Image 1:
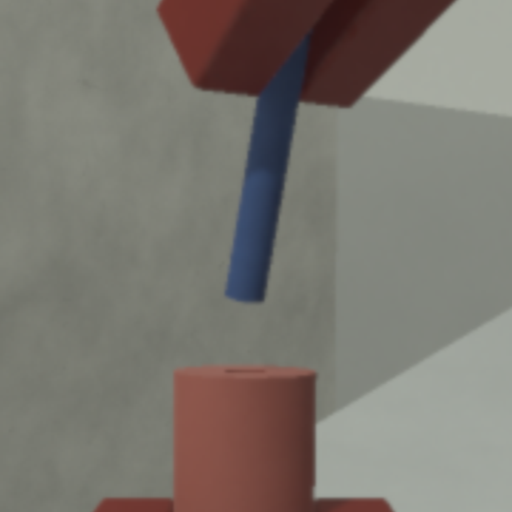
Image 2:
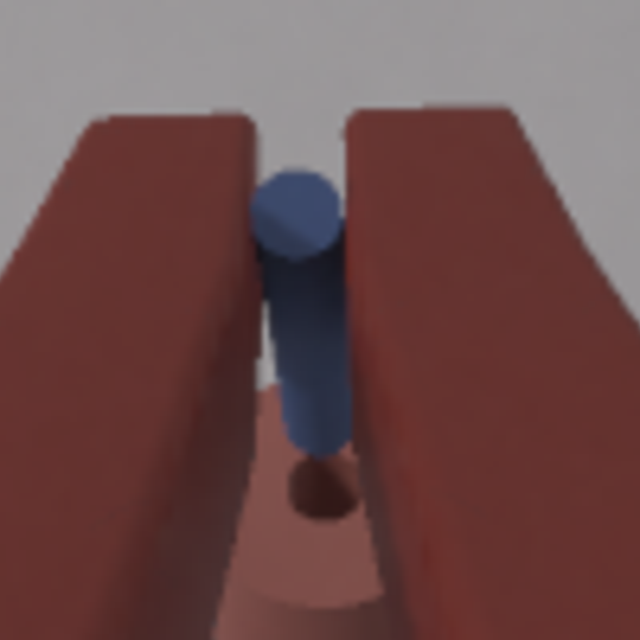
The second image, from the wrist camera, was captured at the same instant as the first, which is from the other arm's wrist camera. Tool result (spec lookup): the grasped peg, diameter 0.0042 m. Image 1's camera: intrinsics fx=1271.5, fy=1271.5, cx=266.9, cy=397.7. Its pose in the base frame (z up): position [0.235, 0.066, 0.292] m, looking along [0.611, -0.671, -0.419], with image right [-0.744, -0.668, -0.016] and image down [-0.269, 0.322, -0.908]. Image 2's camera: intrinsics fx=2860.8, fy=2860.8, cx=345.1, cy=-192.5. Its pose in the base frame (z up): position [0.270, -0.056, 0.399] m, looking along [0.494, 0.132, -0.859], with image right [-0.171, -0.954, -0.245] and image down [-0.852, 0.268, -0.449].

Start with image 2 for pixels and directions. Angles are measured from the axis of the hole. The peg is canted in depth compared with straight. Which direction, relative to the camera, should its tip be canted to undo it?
Toward the camera
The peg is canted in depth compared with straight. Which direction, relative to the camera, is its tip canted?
Away from the camera
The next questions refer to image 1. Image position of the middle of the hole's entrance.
(244, 371)
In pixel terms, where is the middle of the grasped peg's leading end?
(244, 297)
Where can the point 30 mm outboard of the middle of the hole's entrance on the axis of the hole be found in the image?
(246, 79)
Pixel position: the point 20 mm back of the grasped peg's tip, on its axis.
(277, 104)
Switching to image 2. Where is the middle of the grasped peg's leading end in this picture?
(320, 419)
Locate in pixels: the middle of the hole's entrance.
(325, 487)
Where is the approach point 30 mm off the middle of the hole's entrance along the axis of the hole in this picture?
(308, 200)
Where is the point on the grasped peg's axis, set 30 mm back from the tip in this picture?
(301, 253)
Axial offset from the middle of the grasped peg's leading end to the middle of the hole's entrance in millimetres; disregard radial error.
7.7 mm
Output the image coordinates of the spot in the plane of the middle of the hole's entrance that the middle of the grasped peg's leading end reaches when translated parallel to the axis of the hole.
(324, 485)
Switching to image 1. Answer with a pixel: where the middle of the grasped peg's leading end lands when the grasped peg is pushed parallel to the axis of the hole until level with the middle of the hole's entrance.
(244, 371)
